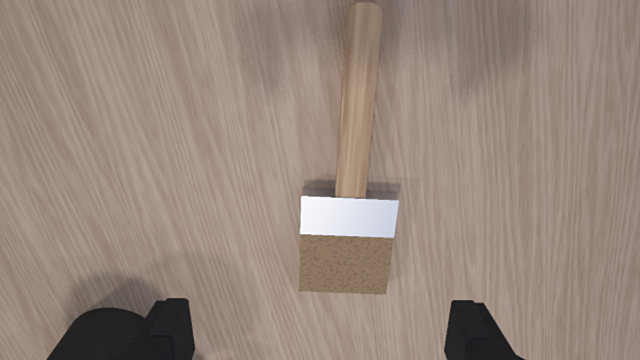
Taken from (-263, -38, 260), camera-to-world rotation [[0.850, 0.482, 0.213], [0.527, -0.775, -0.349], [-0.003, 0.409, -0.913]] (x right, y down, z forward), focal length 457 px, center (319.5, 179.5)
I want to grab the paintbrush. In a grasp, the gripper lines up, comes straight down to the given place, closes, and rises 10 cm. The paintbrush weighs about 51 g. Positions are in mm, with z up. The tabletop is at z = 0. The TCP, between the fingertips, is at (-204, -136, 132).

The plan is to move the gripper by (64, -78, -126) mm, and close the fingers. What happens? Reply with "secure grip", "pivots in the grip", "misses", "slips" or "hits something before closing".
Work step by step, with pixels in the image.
Open fingertips: (274, 310) and (404, 310)
Their height above the table: 6 mm
Way in: clear.
Between the pads: nothing. They close 8 mm to the side of it.
Answer: misses

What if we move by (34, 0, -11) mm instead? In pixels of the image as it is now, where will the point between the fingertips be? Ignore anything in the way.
(393, 341)

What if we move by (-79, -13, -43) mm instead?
(142, 196)

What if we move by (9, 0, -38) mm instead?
(336, 272)

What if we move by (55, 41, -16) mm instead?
(497, 283)

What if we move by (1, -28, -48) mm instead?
(291, 294)

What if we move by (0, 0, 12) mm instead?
(319, 351)

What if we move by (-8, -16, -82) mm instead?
(291, 231)

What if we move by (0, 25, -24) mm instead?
(354, 239)
